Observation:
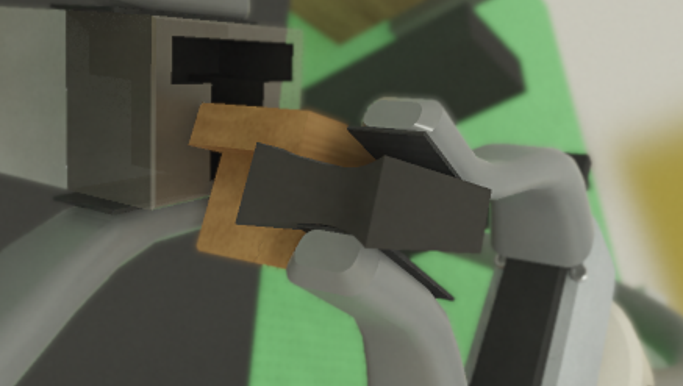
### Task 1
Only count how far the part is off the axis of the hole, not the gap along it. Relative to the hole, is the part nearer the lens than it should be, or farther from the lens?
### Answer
Farther

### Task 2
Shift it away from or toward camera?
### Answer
Toward

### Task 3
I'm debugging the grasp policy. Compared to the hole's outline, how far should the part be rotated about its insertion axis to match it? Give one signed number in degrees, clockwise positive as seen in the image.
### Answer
-19.0°

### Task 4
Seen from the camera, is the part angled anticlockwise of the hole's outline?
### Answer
No

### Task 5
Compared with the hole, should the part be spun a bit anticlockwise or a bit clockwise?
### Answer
anticlockwise

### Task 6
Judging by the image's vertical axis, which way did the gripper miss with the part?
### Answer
Down

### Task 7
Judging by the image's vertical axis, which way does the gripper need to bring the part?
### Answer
Up

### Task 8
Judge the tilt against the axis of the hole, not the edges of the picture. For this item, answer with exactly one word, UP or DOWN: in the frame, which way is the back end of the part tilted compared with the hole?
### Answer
UP
